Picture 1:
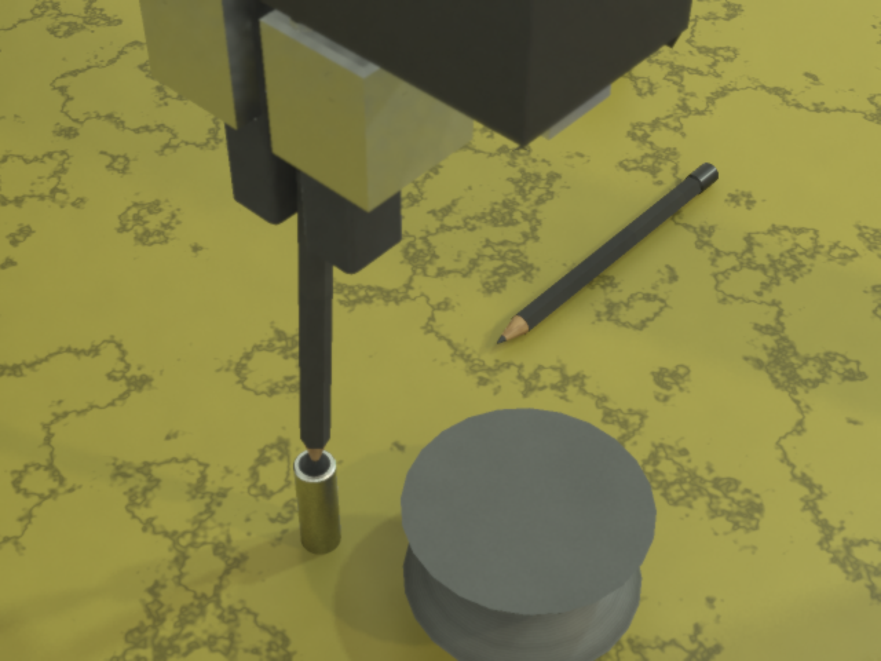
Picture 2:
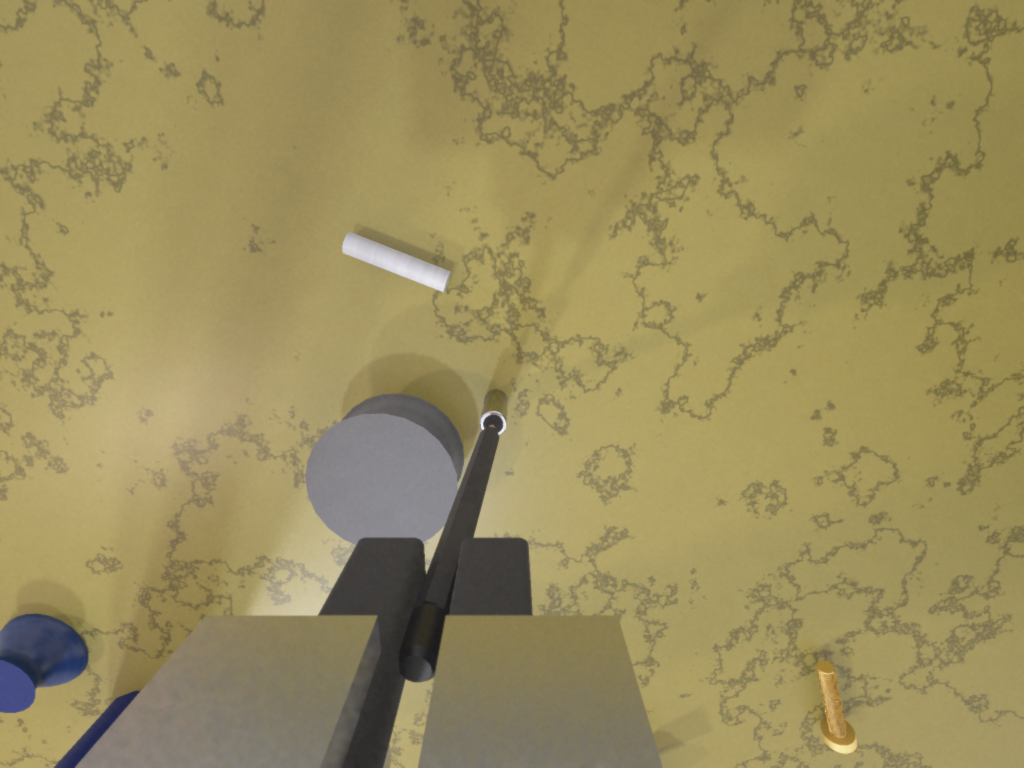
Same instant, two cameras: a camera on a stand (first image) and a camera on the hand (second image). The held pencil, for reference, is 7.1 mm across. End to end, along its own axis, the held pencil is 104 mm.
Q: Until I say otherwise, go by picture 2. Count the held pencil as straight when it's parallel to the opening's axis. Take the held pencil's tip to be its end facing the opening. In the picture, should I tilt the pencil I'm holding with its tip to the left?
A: Yes
